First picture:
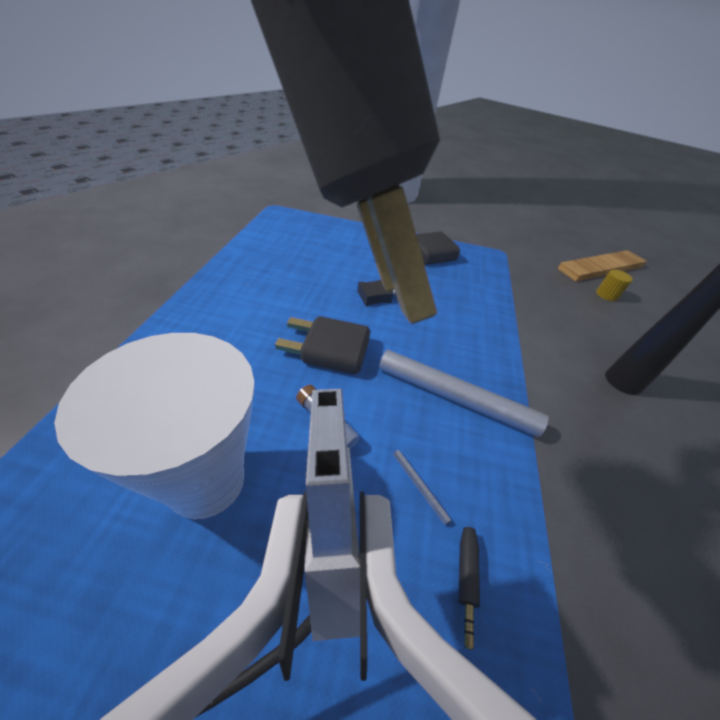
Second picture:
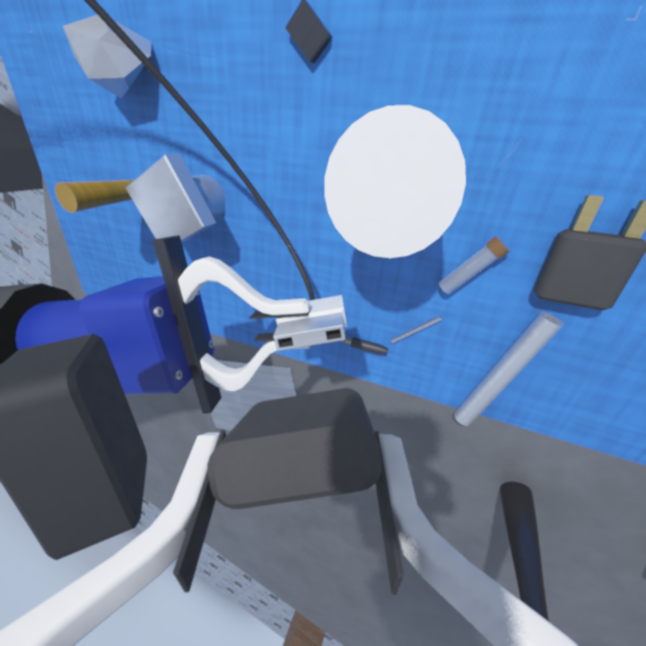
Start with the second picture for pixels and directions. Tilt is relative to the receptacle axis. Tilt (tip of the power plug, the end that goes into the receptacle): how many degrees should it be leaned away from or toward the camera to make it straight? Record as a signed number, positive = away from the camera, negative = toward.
-19°
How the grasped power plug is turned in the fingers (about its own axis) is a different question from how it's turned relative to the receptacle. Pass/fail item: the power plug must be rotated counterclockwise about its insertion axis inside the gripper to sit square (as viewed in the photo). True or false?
False
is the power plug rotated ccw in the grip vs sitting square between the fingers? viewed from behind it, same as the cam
yes
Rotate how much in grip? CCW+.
-10°
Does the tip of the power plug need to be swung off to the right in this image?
No.
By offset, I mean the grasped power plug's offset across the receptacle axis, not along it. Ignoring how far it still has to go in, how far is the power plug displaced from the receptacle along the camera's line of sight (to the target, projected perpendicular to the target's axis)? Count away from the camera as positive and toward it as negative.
+14.3 mm
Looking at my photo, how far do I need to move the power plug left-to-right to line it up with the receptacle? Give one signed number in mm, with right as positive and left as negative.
-3.4 mm
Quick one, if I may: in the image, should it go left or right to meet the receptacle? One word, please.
left
